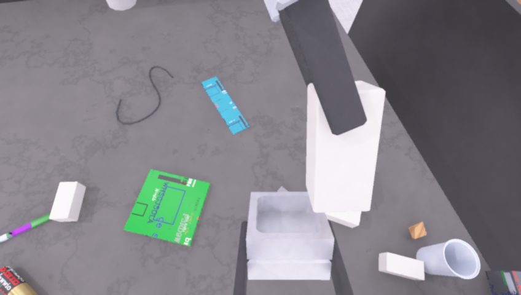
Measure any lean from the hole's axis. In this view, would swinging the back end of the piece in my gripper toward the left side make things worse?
Yes
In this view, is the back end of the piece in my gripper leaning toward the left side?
Yes
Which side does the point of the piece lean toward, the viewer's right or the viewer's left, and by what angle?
The viewer's right, 2°
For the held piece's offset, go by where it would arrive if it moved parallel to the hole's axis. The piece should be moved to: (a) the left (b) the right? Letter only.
a
